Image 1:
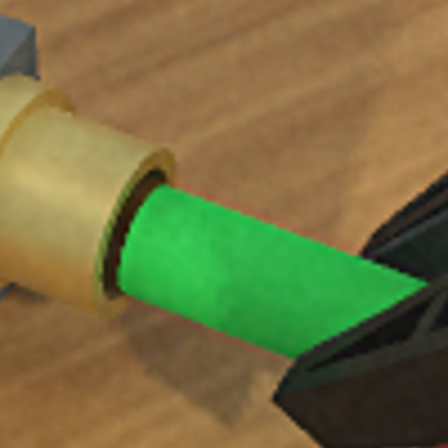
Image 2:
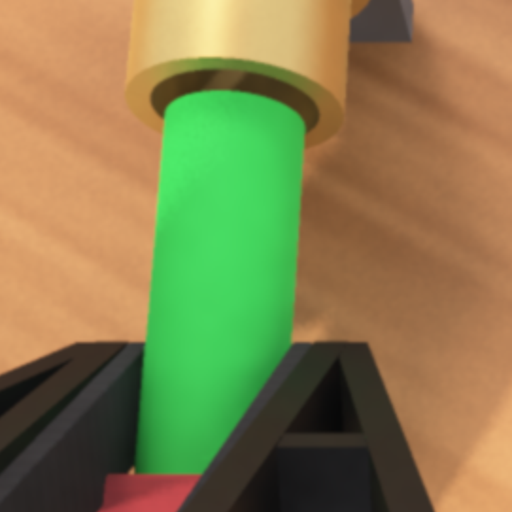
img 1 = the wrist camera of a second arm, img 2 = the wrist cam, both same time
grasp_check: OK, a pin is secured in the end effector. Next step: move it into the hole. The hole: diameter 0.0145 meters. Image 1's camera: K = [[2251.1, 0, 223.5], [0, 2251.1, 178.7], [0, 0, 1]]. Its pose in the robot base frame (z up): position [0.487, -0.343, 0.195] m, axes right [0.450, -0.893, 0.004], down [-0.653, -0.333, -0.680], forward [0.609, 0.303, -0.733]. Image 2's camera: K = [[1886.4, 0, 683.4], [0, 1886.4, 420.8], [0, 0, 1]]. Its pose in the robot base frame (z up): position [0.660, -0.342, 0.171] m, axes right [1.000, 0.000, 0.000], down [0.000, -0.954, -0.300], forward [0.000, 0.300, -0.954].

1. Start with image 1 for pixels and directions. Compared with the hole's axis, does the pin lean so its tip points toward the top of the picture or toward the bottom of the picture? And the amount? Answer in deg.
Down, 0.2 degrees
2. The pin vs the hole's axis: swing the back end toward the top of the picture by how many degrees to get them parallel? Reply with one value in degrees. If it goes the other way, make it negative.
-0.2
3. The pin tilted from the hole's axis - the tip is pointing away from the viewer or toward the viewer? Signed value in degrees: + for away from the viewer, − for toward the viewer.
-0.2
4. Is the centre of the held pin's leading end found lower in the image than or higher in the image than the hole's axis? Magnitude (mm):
Lower, 0.2 mm
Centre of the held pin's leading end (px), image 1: [146, 240]
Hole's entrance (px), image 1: [135, 234]
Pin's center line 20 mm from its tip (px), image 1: [322, 307]
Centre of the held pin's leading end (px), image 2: [235, 122]
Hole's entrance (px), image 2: [235, 108]
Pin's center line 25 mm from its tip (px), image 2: [215, 393]
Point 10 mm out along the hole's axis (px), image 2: [227, 213]
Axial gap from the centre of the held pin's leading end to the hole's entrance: 1.2 mm
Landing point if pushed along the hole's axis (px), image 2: [236, 109]
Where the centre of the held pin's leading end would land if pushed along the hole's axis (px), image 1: [135, 235]
